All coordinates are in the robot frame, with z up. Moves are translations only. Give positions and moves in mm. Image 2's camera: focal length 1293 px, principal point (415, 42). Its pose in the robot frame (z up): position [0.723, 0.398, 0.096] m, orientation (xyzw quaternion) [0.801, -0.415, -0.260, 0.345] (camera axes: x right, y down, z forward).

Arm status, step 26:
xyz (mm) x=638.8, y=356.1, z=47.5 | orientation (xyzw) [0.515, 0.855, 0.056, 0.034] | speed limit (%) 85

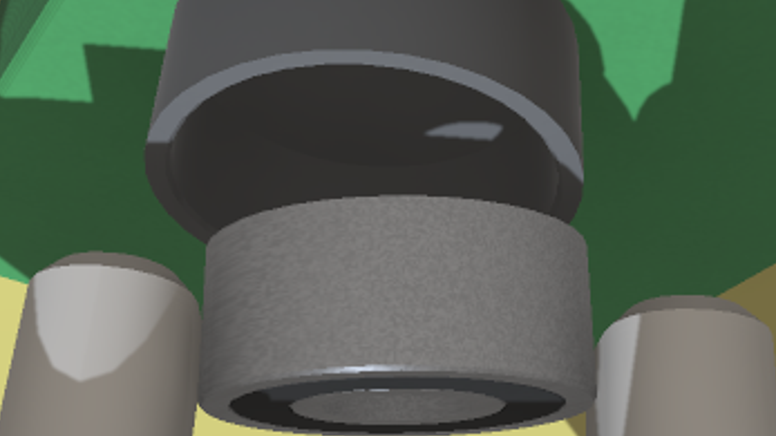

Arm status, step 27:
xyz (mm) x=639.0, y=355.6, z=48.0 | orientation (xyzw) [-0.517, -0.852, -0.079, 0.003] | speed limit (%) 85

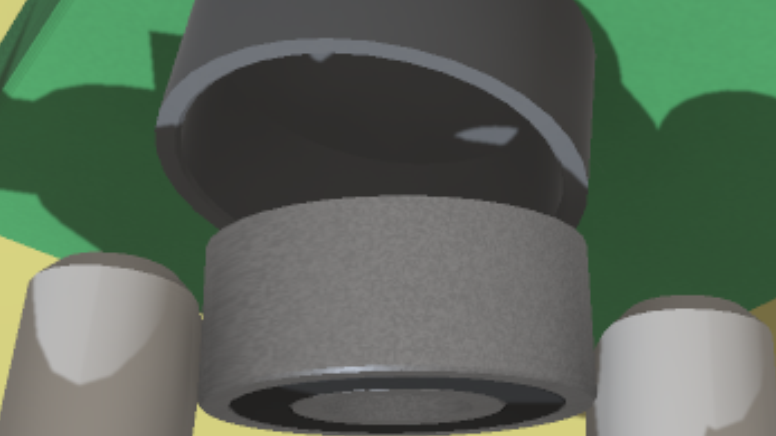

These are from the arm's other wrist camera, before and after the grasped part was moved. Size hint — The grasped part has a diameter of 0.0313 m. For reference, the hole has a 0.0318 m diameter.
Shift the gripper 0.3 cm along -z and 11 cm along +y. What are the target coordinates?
x=639.0, y=465.6, z=45.0
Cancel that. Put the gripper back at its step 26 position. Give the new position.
x=638.8, y=356.1, z=47.5
